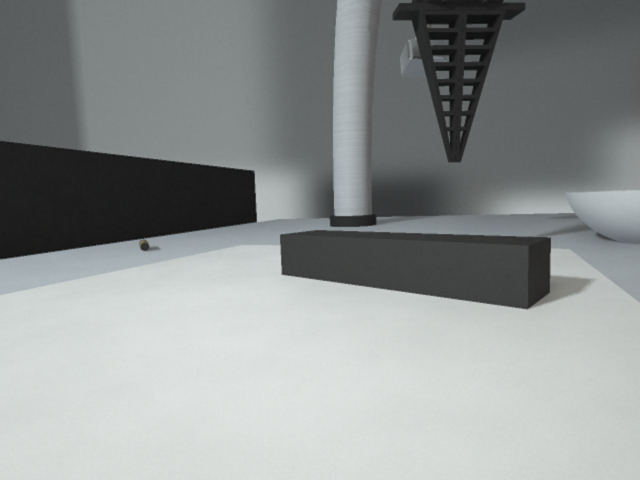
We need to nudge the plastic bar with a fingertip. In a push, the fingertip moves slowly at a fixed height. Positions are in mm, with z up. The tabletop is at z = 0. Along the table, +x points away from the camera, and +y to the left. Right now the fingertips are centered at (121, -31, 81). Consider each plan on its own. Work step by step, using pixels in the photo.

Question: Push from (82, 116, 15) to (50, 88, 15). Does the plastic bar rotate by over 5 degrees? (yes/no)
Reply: Center of mass: (394, 259)
Path: (289, 247) to (323, 251)
Looking along the push, its line passes 1 mm right of the center of mass.
That leaves almost no lever to turn it.
Answer: no

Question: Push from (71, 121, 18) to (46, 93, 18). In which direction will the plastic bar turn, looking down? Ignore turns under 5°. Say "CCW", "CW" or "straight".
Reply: Center of mass: (394, 259)
Path: (281, 244) to (317, 247)
The line of the push goes through the center of mass.
That leaves almost no lever to turn it.
Answer: straight

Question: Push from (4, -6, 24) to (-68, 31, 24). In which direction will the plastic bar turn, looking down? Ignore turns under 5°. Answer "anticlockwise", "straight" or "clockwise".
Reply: Center of mass: (394, 259)
Path: (477, 241) to (455, 261)
Looking along the push, its line passes 45 mm left of the center of mass.
Pushing on the left turns it clockwise.
Answer: clockwise

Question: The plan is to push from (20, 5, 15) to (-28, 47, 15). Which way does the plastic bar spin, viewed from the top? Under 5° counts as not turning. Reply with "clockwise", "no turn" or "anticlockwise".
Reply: Center of mass: (394, 259)
Path: (450, 252) to (402, 266)
Looking along the push, its line passes 19 mm left of the center of mass.
Pushing on the left turns it clockwise.
Answer: clockwise

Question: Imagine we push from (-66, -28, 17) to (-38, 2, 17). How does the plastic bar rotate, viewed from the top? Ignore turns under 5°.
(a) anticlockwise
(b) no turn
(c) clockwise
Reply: Center of mass: (394, 259)
Path: (583, 269) to (491, 262)
The line of the push goes through the center of mass.
That leaves almost no lever to turn it.
Answer: b
